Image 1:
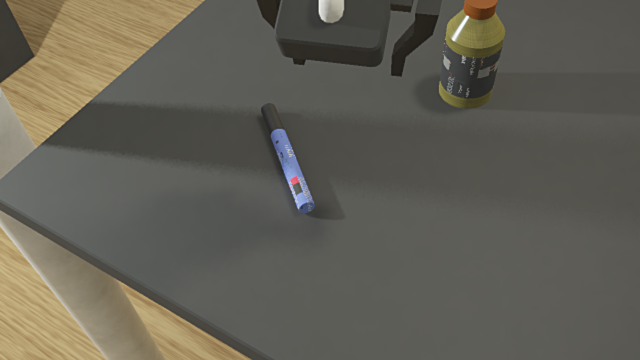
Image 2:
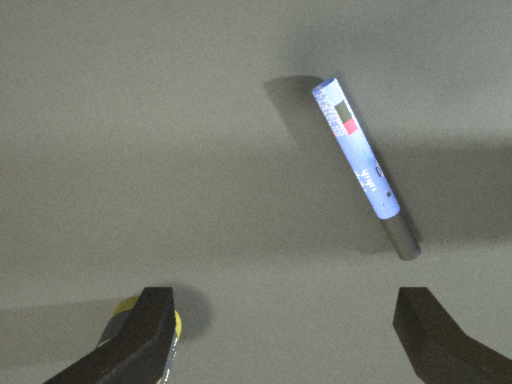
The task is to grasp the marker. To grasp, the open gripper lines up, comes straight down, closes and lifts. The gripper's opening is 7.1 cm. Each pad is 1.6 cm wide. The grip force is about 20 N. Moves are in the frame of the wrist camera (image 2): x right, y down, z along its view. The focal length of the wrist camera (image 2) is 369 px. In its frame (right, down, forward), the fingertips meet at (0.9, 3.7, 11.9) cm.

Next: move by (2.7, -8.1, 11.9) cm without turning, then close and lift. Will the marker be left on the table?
No.

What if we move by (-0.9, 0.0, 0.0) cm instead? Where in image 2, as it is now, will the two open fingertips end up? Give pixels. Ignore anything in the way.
(146, 306) and (367, 306)

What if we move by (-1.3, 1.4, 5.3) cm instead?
(171, 301) and (323, 301)
